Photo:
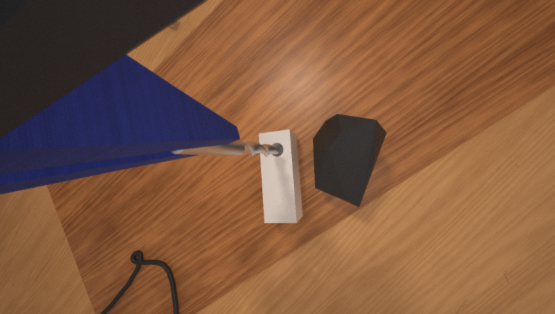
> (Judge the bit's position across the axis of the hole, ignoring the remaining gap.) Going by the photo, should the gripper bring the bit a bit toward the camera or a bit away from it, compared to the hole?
A bit away from the camera, 1.3 mm.

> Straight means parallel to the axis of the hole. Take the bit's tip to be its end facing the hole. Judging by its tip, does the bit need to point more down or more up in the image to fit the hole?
down

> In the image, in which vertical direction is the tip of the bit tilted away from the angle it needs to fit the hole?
Up

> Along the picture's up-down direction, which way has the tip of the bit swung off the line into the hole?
Upward

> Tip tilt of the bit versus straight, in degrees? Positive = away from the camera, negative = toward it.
-2°

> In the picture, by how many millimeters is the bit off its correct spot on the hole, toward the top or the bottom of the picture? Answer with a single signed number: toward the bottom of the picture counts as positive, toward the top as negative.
+1.8 mm
